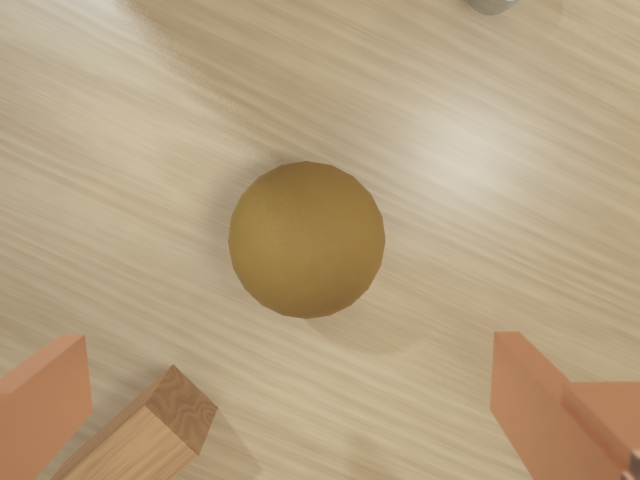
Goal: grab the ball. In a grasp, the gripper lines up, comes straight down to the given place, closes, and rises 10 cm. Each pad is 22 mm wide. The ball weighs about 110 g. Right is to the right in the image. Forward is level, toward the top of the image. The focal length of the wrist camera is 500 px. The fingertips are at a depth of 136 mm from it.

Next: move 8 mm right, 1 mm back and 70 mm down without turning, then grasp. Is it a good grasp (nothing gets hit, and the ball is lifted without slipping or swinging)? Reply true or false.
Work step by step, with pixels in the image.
Open fingertips: [187, 297] and [453, 294]
Their height above the table: 59 mm
Way in: clear.
The fingers overlap it by 9 mm from their tips.
They meet a corner or a slope.
That's too steep for friction to hold.
Answer: false

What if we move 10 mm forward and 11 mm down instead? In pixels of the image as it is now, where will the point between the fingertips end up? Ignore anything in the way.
[292, 321]

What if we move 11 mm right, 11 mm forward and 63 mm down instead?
[328, 271]

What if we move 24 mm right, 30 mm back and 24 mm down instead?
[367, 422]

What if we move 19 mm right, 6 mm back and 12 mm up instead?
[361, 414]
